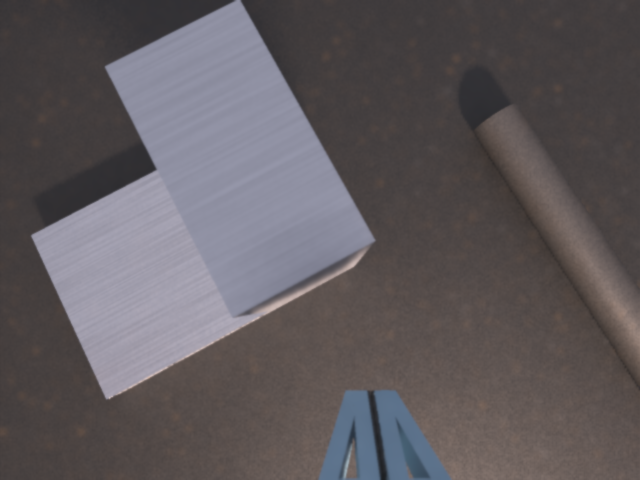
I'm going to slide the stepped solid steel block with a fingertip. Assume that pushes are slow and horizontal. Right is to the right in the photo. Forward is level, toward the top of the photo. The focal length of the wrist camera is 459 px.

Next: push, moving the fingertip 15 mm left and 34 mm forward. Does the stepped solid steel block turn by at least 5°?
Yes.

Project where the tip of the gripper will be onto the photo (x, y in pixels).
(306, 252)

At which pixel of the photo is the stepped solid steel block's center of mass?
(232, 213)

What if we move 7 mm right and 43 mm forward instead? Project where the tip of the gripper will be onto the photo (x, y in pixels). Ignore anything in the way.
(395, 214)

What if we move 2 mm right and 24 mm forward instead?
(378, 293)

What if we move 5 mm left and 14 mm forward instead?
(349, 338)

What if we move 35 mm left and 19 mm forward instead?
(222, 316)
